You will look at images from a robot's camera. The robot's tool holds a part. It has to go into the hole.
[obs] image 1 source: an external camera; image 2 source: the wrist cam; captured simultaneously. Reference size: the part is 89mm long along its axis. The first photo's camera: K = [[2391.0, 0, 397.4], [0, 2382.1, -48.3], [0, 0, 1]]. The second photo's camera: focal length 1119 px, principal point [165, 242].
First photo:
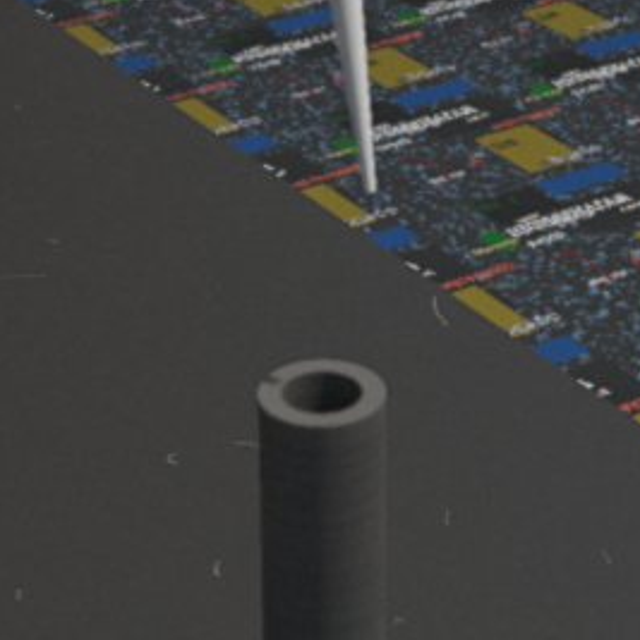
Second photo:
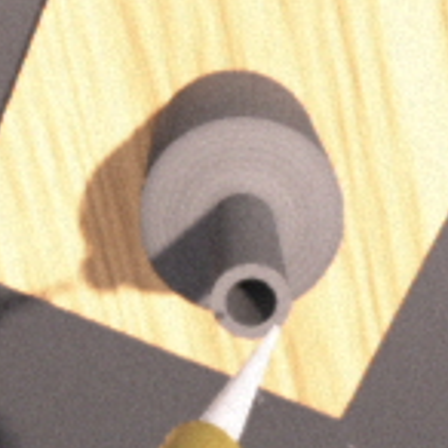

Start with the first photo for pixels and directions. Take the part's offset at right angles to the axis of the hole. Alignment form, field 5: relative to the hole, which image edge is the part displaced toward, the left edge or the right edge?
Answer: Right edge

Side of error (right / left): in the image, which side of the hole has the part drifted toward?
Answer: Right

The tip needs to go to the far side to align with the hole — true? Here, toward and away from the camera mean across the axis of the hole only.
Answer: no

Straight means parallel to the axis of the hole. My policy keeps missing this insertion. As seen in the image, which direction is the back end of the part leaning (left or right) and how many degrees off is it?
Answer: Left, 7 degrees

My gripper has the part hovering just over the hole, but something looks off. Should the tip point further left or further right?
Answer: Further left.

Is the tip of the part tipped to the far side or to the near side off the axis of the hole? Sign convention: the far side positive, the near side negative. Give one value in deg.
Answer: -12
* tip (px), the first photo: [370, 191]
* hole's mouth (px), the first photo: [321, 392]
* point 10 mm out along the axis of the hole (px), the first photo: [321, 324]
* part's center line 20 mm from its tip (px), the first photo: [350, 36]
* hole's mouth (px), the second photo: [251, 302]
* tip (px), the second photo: [274, 329]
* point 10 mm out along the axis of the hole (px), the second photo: [253, 320]
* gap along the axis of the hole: 28.2 mm
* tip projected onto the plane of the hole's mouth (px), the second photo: [265, 275]
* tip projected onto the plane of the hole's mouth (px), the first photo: [370, 385]

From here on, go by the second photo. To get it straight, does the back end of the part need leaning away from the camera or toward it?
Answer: Away from the camera
